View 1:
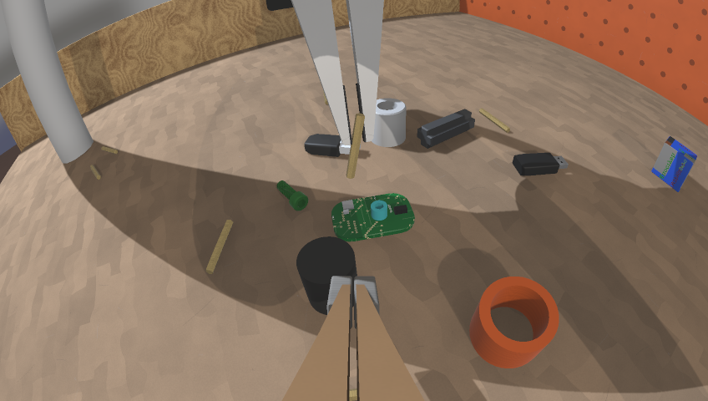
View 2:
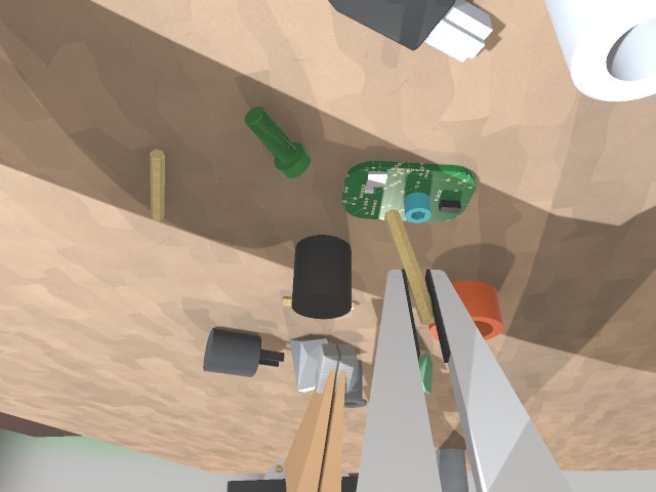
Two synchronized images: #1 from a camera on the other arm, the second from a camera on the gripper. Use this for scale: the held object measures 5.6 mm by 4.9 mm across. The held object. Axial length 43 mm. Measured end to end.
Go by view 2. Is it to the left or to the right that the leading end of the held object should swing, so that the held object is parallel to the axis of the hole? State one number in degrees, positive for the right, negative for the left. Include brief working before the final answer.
Leading end at (391, 213)
30 mm back along its center line: (416, 285)
If it were straight, that would be at (395, 288)
The difference has a component of 21.5 px to the right
At about 3.09 px/mm, that's 21.5 / 3.09 = 7.0 mm
Its back end leans asin(7.0 / 30) = 13° that way, so its leading end points to the left
=> 13
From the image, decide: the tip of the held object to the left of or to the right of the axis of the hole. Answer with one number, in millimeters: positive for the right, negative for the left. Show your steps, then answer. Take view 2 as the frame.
Leading end at (391, 213), hole at (418, 215)
Gap along the axis ≈ 12.4 mm
Pushed straight in, it lands at (389, 186)
Its miss has a component of 26.1 px to the left
Scale that way ≈ 2.61 px/mm
Offset = 26.1 / 2.61 = 10.0 mm
=> -10.0
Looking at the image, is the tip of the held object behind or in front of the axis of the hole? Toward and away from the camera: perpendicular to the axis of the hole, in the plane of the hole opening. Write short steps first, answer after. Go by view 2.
View 2: leading end at (391, 213), hole at (418, 215)
View 1: leading end at (350, 176), hole at (379, 205)
Let g be the gap along the axis, d the offset away from view 2's camera, and s the offset to the right in view 2
s ≈ -10.0 mm
In view 2 it looks -1.7 mm out along the axis: 0.82 g + 0.57 d + 0.02 s = -1.7
In view 1 it looks 19.2 mm out along the axis: 0.72 g - 0.63 d + 0.29 s = 19.2
Solving: g = 12.6 mm, d = -20.7 mm
=> in front
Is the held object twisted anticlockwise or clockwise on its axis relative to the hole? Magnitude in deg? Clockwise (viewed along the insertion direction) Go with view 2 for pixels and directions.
Can't tell exactly from this view: somewhere between 1 degree clockwise and 30 degrees anticlockwise. A closer look or another angle would help.
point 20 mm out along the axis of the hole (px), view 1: (378, 181)
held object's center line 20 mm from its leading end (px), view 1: (354, 149)
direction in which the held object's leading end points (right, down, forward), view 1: [-0.14, 0.77, 0.62]
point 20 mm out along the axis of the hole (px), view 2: (421, 258)
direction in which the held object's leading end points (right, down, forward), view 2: [-0.21, -0.82, 0.54]
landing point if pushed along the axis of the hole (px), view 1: (351, 191)
